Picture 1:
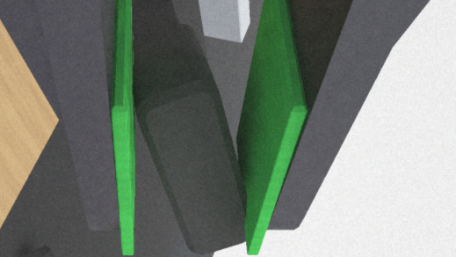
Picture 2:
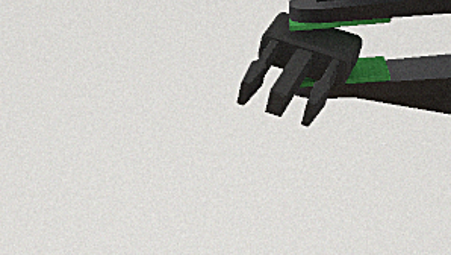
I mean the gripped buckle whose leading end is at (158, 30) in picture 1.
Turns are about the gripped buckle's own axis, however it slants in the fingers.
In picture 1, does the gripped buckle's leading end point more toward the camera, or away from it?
away
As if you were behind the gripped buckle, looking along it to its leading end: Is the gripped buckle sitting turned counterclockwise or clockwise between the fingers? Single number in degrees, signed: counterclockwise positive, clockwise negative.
+18
